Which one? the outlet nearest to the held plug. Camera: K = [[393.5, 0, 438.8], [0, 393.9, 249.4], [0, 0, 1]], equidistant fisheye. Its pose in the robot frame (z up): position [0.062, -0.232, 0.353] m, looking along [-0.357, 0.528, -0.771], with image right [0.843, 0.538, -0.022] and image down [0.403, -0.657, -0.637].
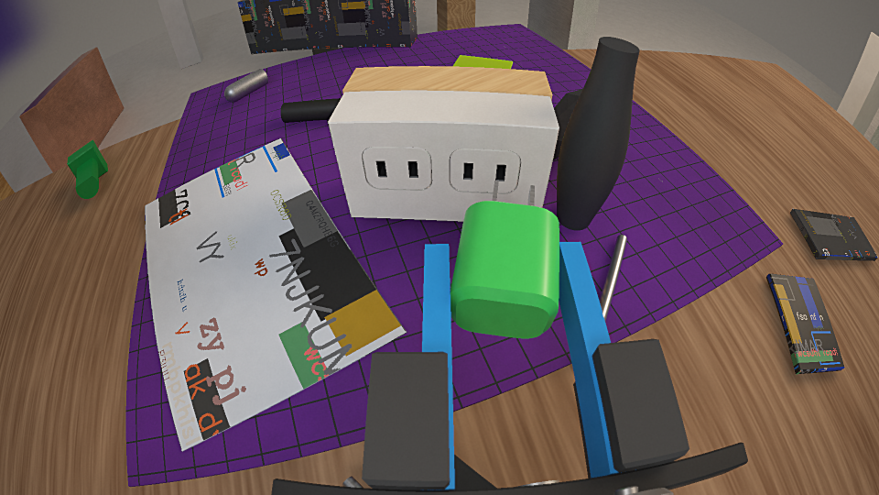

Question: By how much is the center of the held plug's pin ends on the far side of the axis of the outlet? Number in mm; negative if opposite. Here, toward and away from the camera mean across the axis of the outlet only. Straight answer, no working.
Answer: -4
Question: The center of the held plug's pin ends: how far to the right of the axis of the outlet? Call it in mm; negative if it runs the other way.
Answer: 11
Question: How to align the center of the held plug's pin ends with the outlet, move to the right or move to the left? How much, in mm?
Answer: Left, 11 mm
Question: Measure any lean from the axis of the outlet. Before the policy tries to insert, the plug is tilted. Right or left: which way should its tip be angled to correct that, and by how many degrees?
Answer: Left, 6 degrees
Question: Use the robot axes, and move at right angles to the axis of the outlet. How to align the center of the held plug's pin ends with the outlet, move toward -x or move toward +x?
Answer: -x
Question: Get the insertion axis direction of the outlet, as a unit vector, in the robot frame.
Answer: [-0.47, 0.88, 0.00]
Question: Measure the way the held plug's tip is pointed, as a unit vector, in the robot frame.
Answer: [-0.37, 0.93, 0.06]
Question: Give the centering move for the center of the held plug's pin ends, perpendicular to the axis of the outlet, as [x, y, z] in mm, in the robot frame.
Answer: [-9.0, -4.8, -4.9]
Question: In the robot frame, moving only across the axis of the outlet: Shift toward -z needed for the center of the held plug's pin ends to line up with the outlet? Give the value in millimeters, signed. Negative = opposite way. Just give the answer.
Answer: 5
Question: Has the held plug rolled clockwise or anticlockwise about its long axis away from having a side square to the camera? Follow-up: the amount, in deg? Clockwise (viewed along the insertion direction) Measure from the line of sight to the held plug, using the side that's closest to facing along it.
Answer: Clockwise, 3°
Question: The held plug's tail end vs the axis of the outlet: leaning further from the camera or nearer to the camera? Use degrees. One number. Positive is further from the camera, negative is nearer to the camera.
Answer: 3
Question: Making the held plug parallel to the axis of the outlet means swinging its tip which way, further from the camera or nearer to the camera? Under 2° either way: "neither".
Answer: Further
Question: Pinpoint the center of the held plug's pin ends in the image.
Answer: [513, 188]
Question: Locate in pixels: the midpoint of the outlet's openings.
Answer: [484, 172]
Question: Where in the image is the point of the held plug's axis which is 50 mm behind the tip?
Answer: [501, 315]
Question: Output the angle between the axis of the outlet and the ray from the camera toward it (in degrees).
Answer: 39°
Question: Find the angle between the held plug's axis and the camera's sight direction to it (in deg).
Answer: 44°
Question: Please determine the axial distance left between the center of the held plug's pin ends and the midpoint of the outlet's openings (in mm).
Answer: 14 mm
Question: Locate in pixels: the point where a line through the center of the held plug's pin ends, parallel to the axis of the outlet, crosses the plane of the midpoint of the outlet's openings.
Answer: [511, 163]
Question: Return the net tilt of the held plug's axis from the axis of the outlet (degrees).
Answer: 7°
